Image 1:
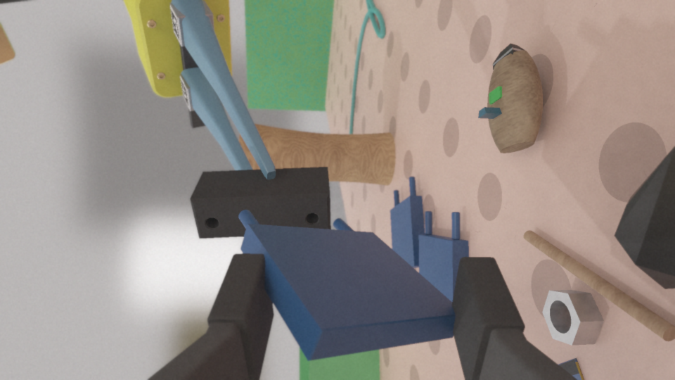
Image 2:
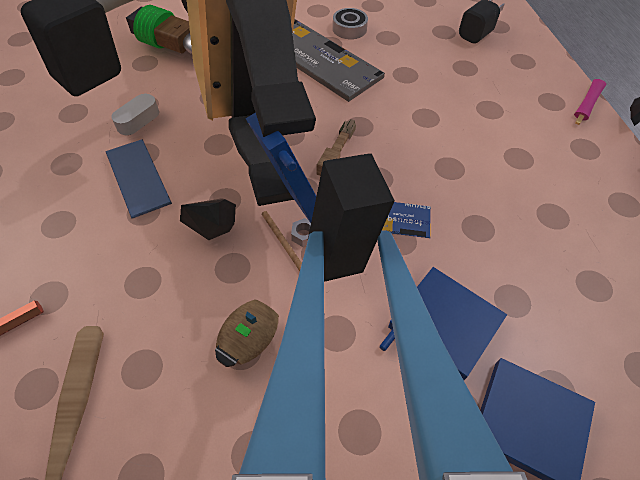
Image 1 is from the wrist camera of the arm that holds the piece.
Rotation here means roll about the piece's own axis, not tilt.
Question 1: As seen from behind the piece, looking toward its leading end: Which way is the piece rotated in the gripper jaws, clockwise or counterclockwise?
Clockwise
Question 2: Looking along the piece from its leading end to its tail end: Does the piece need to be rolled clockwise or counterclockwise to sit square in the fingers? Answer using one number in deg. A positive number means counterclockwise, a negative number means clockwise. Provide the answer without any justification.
-24
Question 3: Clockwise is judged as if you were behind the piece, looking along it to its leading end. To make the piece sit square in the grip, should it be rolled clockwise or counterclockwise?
Counterclockwise
